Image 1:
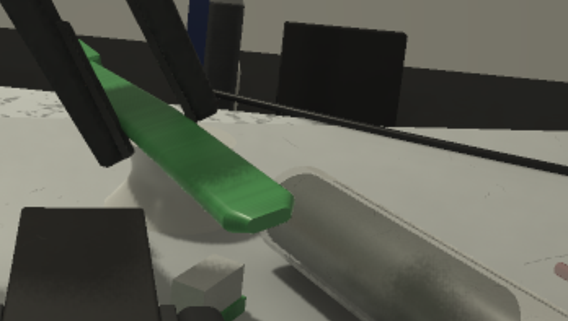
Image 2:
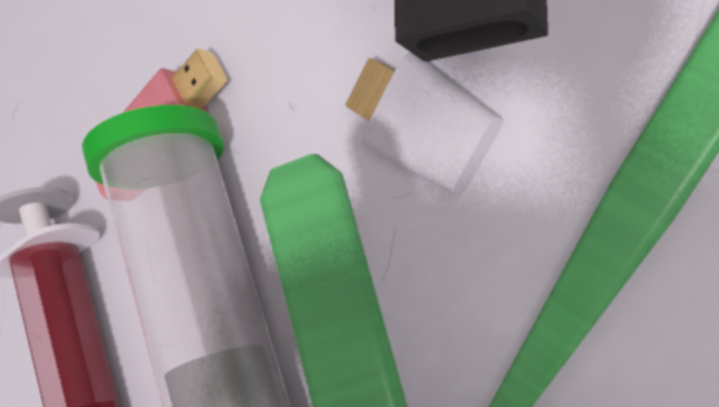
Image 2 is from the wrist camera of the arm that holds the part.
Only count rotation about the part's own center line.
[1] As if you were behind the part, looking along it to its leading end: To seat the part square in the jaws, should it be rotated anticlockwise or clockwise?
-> clockwise
